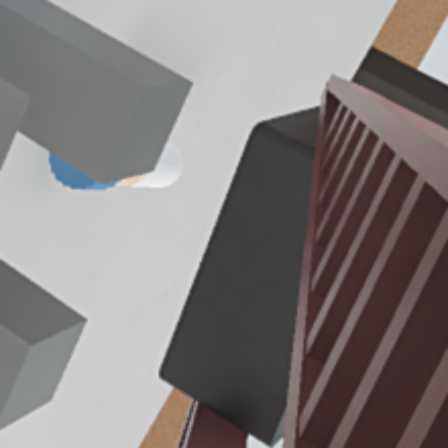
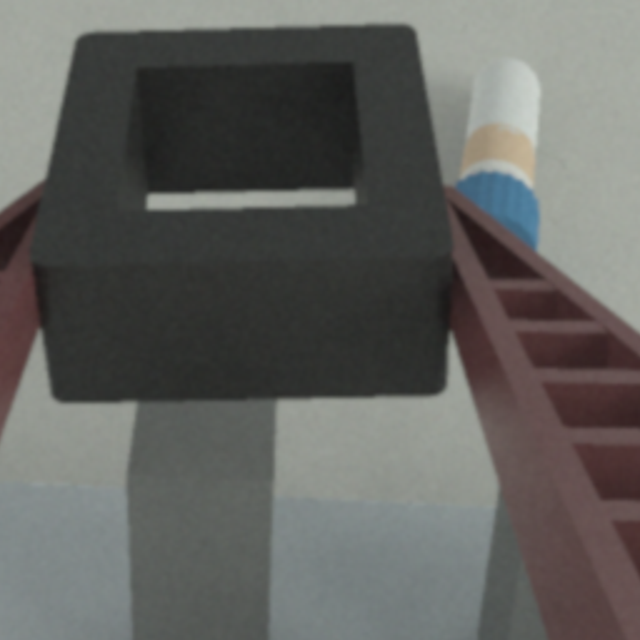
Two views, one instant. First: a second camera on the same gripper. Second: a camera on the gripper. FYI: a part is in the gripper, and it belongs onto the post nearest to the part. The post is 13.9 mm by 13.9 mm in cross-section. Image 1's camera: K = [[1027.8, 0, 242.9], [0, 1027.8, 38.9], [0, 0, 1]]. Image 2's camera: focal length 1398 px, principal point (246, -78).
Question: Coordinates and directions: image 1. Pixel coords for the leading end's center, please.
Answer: (260, 225)

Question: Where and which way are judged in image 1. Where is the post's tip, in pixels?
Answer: (149, 131)

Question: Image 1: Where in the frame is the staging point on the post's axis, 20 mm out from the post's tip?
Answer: (276, 207)

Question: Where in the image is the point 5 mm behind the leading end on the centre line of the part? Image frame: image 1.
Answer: (294, 243)

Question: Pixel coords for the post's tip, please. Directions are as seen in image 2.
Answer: (205, 420)

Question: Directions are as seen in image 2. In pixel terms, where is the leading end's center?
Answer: (250, 263)

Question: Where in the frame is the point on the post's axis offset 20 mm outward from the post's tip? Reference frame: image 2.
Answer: (205, 266)

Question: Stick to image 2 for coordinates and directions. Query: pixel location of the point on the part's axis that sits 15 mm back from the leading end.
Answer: (243, 135)

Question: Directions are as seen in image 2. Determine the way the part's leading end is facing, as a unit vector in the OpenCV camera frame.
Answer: [0.04, 0.88, 0.48]

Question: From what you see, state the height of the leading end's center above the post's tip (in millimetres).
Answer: 18.4 mm

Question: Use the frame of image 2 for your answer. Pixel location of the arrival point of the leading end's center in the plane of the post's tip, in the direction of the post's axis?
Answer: (247, 403)

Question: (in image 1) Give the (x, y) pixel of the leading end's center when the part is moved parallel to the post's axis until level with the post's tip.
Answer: (146, 156)

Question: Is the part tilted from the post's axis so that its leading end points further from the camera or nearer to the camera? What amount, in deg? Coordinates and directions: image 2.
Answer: 0 deg

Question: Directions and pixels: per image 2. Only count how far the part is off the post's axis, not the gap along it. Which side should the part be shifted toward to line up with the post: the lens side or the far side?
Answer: the lens side

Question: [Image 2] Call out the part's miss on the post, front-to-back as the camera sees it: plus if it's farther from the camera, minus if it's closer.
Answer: +2.2 mm

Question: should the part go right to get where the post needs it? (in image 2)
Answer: no

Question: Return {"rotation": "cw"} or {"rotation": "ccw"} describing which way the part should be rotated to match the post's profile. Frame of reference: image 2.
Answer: {"rotation": "cw"}

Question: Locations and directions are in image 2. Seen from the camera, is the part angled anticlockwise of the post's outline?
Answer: Yes

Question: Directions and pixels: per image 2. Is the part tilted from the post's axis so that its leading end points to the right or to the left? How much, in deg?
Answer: Right, 3 deg

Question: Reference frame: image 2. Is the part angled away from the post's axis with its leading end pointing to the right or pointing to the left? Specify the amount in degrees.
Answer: Right, 3 deg
